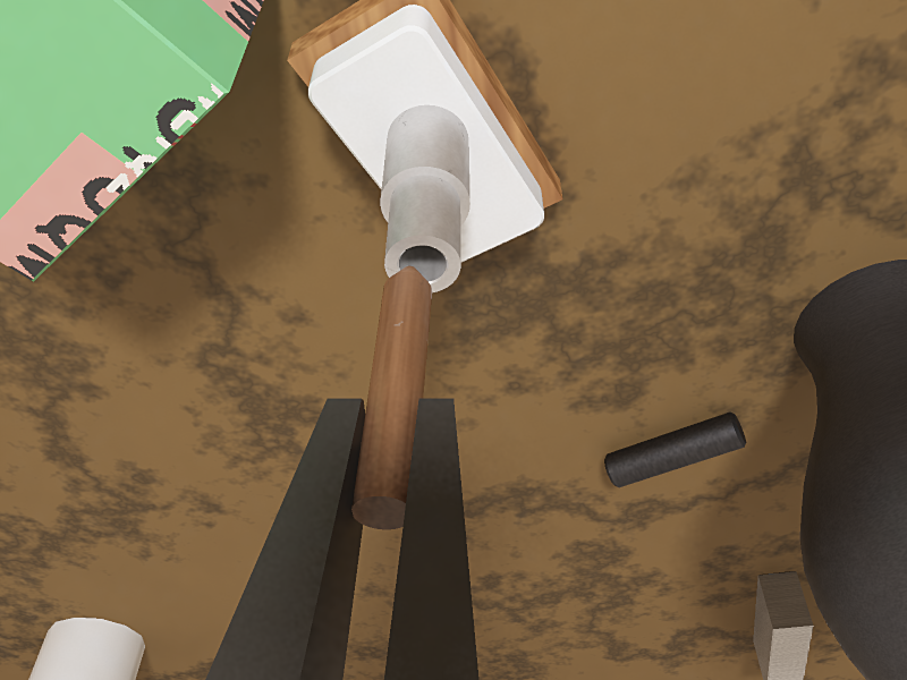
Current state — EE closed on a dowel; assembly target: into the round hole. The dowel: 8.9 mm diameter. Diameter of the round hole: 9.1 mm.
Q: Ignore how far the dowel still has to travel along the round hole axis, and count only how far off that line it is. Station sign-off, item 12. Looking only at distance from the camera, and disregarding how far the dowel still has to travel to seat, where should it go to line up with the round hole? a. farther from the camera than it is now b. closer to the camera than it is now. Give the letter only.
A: a
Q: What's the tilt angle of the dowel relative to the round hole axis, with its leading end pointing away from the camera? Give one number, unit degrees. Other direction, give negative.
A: -1
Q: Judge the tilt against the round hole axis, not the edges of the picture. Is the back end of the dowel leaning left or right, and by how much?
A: Left, 2°
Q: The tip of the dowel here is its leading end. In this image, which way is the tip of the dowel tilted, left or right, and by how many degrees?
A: Right, 2 degrees
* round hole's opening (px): x=422, y=265
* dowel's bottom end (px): x=410, y=271
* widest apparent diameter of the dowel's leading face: 14 px
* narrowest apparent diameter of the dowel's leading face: 10 px
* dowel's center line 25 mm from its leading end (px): x=398, y=371
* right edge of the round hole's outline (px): x=446, y=266
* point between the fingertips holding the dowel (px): x=394, y=427
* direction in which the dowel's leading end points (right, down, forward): [0.04, -0.72, 0.69]
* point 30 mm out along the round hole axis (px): x=417, y=383
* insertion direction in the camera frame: [0.00, -0.71, 0.70]
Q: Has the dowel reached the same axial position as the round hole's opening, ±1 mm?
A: no
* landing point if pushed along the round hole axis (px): x=410, y=259
